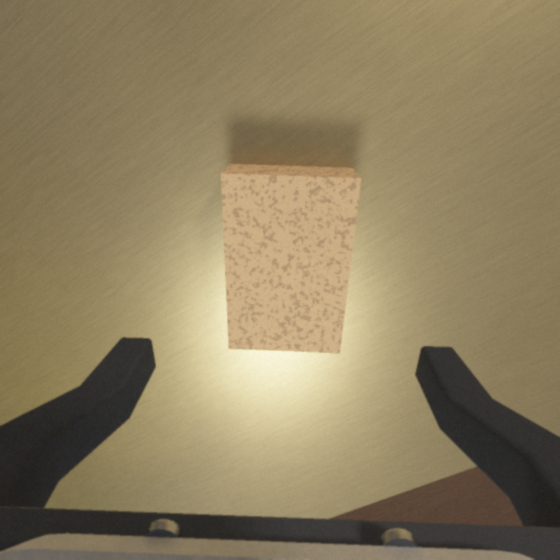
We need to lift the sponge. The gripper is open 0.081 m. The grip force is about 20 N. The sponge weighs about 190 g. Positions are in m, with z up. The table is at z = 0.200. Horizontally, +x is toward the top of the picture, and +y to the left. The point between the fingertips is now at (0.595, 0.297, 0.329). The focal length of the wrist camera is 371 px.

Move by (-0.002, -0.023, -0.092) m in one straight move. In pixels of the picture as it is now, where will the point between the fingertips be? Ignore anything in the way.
(332, 252)

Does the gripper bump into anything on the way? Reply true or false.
false

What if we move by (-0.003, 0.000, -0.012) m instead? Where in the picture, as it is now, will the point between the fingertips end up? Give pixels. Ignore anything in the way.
(285, 343)

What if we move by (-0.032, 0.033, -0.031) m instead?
(207, 371)

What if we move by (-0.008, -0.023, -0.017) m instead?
(351, 347)

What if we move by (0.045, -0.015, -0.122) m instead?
(316, 151)
